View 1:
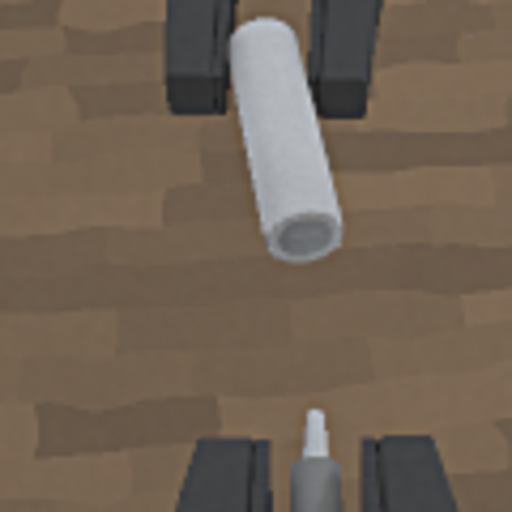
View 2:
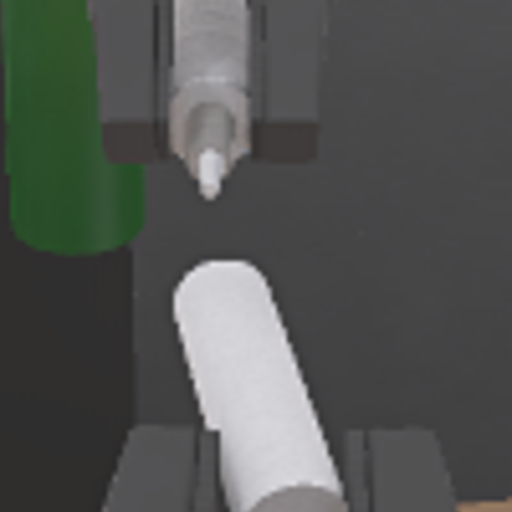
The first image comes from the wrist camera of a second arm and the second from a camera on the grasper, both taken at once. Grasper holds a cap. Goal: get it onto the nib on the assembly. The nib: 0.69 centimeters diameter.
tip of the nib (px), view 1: [315, 414]
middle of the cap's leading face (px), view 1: [304, 237]
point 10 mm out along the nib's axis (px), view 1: [314, 351]
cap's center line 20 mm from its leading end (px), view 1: [282, 138]
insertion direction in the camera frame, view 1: [0.02, 0.70, -0.71]
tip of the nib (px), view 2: [210, 191]
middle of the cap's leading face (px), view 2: [221, 298]
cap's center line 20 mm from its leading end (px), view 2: [253, 400]
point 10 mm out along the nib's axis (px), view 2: [210, 228]
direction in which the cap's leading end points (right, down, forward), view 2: [-0.19, -0.40, 0.90]
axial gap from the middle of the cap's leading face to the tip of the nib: 28.5 mm
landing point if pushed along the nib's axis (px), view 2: [220, 183]
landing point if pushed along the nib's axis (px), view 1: [305, 409]
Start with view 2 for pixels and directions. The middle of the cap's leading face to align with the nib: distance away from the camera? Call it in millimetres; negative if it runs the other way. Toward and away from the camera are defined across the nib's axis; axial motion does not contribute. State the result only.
1.2
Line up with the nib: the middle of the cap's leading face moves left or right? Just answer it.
left
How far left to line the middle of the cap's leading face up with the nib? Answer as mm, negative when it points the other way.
1.3
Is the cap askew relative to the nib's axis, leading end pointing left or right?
left
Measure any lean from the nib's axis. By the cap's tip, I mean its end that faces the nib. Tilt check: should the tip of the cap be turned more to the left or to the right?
right
